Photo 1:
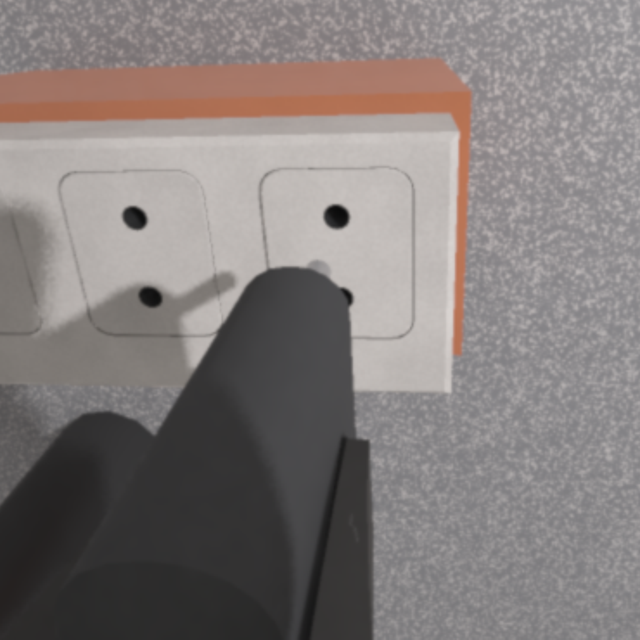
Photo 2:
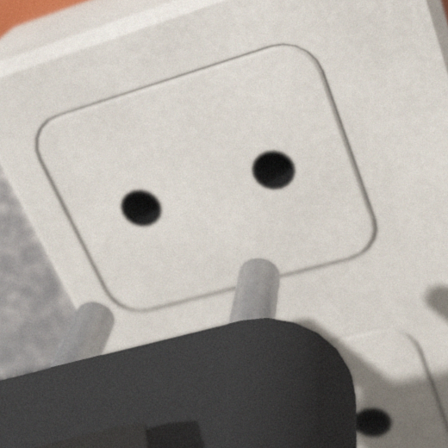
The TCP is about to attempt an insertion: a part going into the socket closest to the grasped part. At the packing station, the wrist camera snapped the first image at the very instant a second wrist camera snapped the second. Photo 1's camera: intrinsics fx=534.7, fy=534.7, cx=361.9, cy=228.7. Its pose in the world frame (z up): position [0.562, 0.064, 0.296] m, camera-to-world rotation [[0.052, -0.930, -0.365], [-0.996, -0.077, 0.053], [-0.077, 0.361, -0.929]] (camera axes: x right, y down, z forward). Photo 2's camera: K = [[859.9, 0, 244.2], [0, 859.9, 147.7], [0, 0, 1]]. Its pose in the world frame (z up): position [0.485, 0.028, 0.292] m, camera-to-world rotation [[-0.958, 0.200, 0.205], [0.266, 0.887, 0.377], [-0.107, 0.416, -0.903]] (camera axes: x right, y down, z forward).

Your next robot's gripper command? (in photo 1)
It's lined up and straight, so guide it straight in.
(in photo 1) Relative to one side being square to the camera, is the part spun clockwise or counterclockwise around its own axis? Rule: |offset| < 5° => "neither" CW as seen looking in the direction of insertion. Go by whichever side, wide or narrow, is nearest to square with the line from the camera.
counterclockwise
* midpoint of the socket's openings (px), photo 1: x=338, y=258
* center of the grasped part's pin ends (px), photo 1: x=322, y=321
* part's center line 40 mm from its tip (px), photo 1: x=263, y=526
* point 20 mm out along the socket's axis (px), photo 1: x=325, y=305
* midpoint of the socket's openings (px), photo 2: x=206, y=189
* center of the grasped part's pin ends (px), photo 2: x=176, y=295
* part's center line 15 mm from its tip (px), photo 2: x=146, y=389
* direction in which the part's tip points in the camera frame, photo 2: [0.11, -0.42, 0.90]
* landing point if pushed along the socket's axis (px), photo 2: x=209, y=188
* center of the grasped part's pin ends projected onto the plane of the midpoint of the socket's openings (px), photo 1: x=339, y=260
